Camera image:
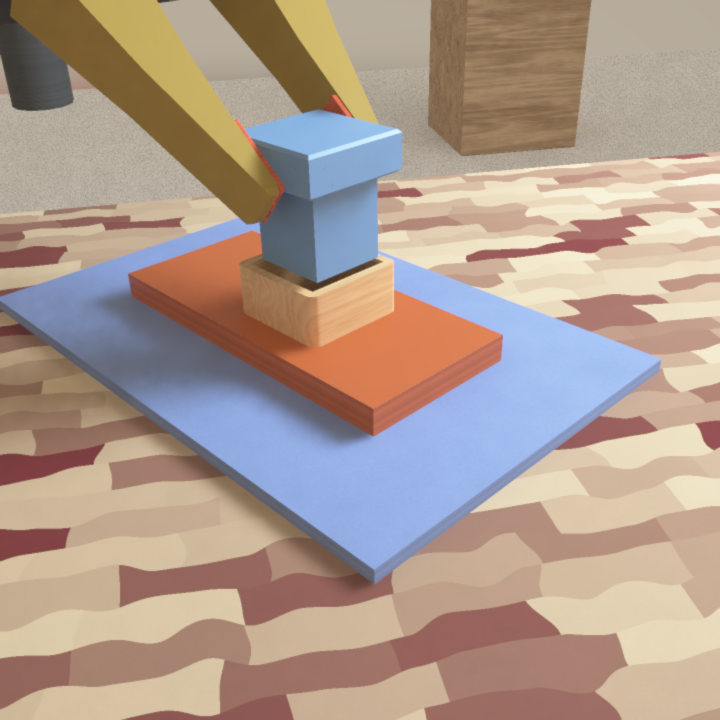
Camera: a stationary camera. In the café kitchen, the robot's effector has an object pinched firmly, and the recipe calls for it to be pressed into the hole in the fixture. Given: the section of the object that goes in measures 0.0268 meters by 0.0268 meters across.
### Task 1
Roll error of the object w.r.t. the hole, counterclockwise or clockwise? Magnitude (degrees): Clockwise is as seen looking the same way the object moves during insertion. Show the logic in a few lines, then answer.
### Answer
Across its tip, its midline runs from (288, 270) to (349, 246)
Matched to the hole, that would run from (288, 270) to (349, 246)
So it's rolled about 0°
Answer: 0°
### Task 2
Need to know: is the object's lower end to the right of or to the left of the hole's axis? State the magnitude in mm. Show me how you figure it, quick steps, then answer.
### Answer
Tip at (320, 258), hole at (316, 262)
Gap along the axis ≈ 1.5 mm
Pushed straight in, it lands at (320, 262)
Its miss has a component of 3.8 px right
Scale that way ≈ 3.05 px/mm
Offset = 3.8 / 3.05 = 1.2 mm
Answer: Right, 1.2 mm
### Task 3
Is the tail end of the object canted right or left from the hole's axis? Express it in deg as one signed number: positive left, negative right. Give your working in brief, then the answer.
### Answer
Tip at (320, 258)
30 mm back along its center line: (315, 168)
If it were straight, that would be at (316, 168)
The difference has a component of 0.2 px left
At about 3.23 px/mm, that's 0.2 / 3.23 = 0.1 mm
Its tail end leans asin(0.1 / 30) = 0° that way
Answer: 0
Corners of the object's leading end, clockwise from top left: (262, 258), (323, 235), (378, 257), (317, 282)
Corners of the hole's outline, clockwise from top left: (253, 263), (320, 238), (380, 261), (312, 290)
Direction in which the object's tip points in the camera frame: [0.02, 0.86, 0.51]
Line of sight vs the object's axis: 66°
